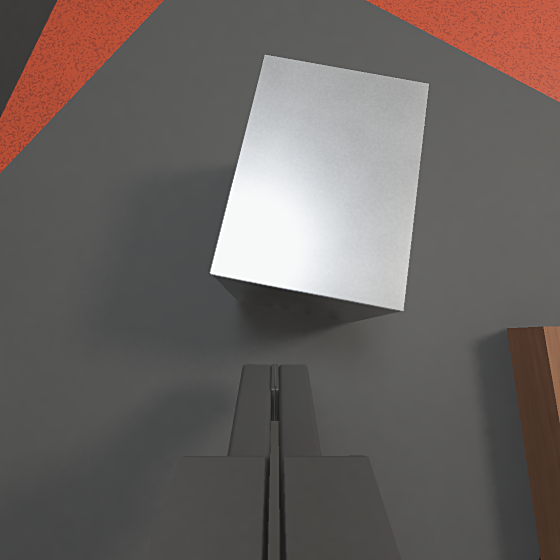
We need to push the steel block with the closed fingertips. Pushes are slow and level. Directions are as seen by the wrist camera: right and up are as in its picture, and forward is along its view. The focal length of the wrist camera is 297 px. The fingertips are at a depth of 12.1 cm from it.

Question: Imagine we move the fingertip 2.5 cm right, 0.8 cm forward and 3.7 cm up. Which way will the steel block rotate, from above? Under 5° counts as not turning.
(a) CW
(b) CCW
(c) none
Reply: b

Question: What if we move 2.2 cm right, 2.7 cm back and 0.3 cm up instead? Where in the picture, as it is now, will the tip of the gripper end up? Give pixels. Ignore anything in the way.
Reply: (343, 397)

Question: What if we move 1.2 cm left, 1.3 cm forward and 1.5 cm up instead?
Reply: (249, 335)

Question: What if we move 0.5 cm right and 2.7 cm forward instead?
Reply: (286, 360)

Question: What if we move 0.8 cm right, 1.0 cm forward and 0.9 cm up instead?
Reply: (293, 351)

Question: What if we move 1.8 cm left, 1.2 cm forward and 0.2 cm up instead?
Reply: (236, 364)
